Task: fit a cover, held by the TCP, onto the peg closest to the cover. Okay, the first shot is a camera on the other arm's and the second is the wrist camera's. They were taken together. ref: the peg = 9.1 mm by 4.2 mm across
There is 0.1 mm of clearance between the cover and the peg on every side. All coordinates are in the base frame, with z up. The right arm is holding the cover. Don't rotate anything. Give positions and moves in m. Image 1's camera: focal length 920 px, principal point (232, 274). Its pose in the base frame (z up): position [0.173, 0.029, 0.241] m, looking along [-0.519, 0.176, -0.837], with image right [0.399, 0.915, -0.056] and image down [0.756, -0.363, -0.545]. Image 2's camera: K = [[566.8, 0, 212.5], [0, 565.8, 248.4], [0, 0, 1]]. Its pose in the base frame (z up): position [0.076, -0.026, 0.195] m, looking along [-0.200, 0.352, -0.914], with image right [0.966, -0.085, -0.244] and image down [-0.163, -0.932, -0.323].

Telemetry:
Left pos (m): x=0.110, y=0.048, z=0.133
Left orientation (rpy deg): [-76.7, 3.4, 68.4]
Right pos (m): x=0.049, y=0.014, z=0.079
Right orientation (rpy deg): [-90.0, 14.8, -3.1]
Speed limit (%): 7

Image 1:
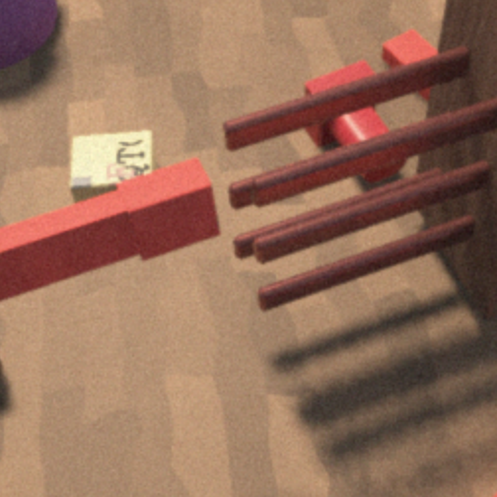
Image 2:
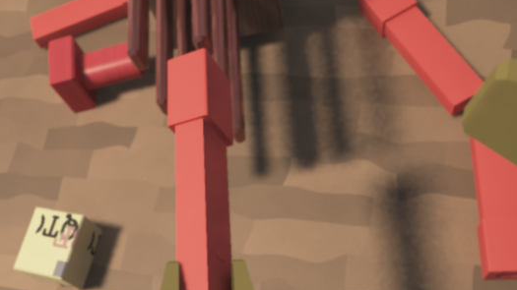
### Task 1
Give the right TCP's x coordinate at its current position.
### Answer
0.049

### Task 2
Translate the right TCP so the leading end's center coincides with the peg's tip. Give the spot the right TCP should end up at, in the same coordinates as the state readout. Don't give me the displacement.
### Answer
x=0.050, y=0.024, z=0.075
